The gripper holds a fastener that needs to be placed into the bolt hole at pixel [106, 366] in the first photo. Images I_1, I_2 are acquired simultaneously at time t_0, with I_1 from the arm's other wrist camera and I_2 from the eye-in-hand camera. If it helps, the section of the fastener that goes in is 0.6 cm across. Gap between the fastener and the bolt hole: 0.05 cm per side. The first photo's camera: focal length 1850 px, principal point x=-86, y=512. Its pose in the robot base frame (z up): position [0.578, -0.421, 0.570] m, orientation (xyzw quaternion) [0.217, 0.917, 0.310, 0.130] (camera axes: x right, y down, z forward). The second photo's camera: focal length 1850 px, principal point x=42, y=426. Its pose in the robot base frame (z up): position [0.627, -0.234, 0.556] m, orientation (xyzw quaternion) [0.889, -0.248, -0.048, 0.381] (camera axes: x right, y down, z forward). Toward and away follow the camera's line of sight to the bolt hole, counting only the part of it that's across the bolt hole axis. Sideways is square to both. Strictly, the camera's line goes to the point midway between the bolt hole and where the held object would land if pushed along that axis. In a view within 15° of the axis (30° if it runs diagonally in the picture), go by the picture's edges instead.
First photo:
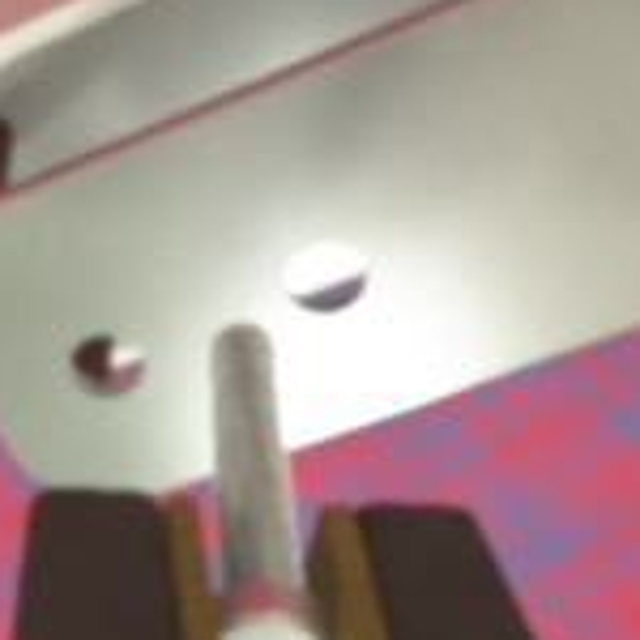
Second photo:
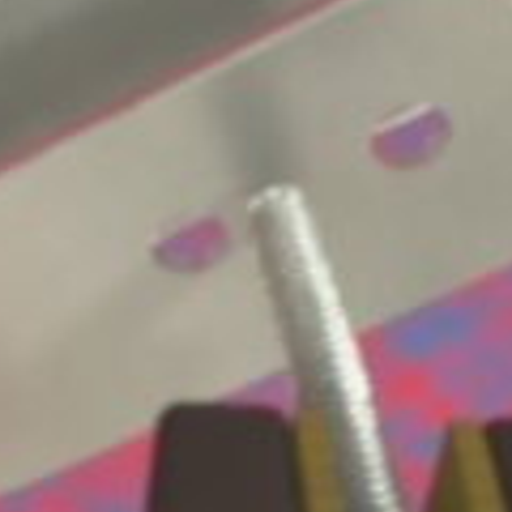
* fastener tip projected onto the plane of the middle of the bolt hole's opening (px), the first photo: x=241, y=330
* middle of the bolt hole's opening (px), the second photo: x=411, y=137
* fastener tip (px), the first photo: x=242, y=349
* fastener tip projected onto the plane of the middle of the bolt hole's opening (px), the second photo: x=271, y=190
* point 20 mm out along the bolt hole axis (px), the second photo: x=474, y=290

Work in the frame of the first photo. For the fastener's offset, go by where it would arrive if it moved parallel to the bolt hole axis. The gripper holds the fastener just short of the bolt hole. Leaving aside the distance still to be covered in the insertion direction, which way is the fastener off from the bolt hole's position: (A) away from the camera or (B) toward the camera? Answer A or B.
B

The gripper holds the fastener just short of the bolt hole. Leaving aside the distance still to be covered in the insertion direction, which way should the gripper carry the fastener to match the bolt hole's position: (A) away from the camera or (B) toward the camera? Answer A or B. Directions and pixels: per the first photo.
A
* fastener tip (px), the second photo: x=278, y=212
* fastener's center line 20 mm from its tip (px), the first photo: x=252, y=483
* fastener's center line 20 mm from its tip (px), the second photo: x=327, y=380
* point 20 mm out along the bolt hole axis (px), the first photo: x=100, y=504

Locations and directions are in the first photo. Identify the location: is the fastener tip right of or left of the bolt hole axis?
right

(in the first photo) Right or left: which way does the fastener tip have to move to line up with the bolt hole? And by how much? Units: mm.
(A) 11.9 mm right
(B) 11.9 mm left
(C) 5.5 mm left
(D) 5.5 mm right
B
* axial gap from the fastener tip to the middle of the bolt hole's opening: 3.1 mm
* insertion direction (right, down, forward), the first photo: [0.10, -0.62, 0.77]

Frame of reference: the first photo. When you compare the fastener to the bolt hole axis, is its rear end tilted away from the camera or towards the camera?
towards

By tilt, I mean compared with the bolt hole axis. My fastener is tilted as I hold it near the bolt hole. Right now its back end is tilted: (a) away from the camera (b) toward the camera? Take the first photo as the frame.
b
